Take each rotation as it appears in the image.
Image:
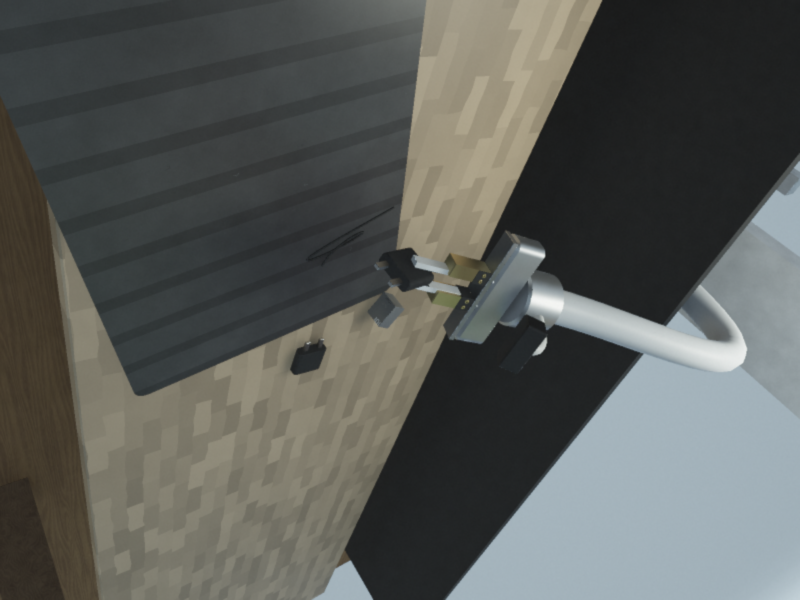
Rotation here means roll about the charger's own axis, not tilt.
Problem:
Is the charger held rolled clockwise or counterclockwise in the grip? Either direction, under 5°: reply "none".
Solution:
Clockwise

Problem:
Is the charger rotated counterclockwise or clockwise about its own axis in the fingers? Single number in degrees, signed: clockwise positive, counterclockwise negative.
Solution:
+9

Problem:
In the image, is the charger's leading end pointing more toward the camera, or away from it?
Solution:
Toward
